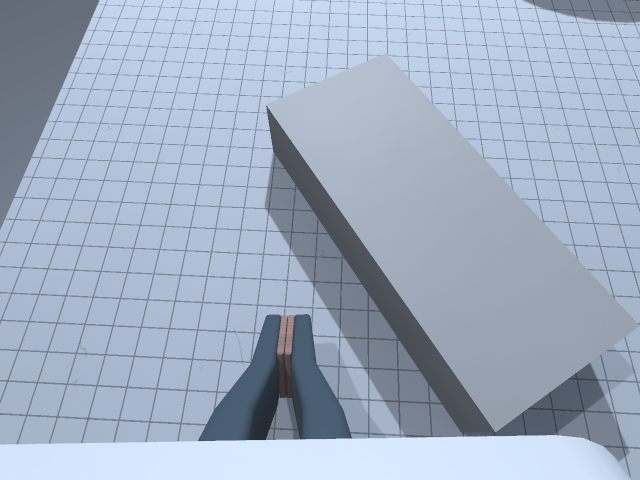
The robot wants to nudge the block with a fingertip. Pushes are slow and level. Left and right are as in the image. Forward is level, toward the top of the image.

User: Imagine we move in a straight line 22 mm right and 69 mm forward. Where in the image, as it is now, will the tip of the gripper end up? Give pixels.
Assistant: [344, 177]

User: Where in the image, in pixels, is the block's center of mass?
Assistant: [418, 220]

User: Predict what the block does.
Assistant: It slides, and turns clockwise by about 20° (seen from above).
